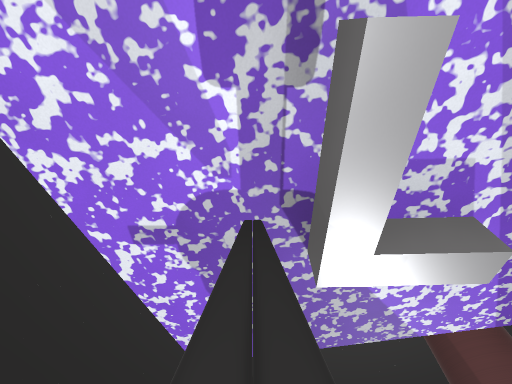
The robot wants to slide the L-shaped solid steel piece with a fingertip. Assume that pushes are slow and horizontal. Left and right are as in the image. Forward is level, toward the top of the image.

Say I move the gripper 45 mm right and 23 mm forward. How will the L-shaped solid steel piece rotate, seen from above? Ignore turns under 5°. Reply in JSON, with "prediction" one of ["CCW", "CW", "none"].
{"prediction": "CW"}

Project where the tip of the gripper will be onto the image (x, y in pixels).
[376, 181]

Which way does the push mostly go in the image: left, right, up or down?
right

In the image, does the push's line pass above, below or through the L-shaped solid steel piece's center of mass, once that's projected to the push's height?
Above it

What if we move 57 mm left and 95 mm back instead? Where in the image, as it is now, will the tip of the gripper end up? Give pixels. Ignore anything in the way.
[162, 343]
